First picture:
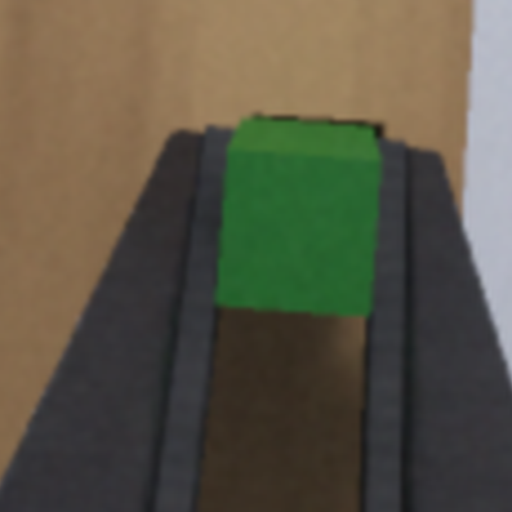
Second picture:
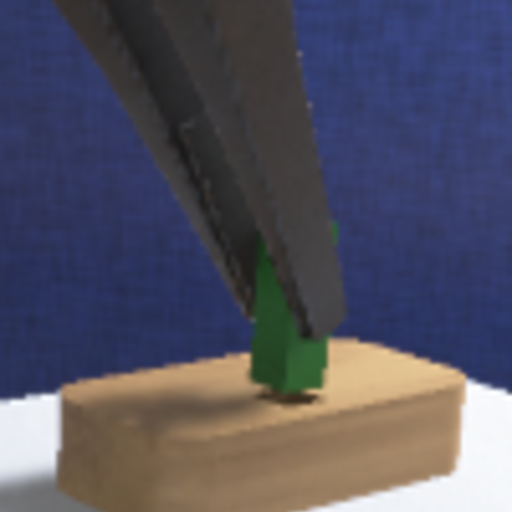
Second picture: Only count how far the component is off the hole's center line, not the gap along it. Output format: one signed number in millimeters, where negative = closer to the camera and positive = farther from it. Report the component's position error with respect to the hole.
1
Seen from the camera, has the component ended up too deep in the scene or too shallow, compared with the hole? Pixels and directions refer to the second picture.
Too deep
